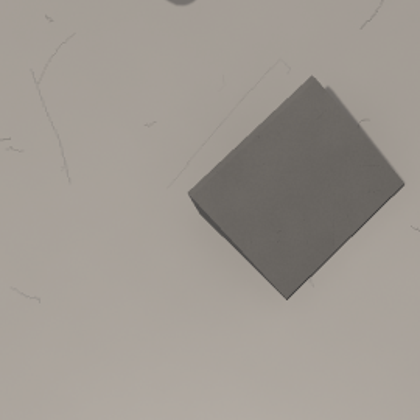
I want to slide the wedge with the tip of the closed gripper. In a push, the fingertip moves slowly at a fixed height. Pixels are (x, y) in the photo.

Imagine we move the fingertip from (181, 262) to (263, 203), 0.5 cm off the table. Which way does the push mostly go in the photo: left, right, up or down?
right

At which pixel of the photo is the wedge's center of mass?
(288, 180)

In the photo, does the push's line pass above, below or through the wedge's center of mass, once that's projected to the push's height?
Through it

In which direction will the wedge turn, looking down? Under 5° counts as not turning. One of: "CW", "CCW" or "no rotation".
no rotation
